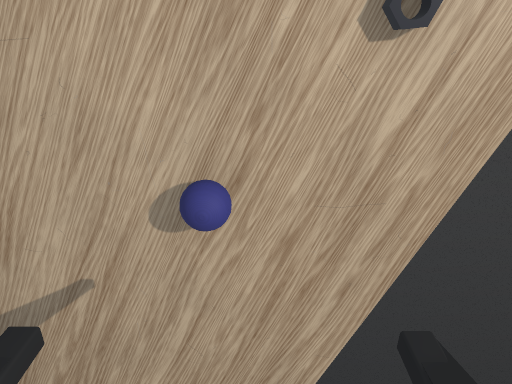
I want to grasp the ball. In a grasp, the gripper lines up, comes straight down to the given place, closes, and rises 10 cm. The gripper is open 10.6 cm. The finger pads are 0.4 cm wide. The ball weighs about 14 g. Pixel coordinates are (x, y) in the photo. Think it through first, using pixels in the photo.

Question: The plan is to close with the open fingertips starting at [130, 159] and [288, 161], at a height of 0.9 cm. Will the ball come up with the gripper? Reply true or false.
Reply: Way in: clear.
Between the pads: nothing. They close 0.9 cm to the side of it.
Answer: false
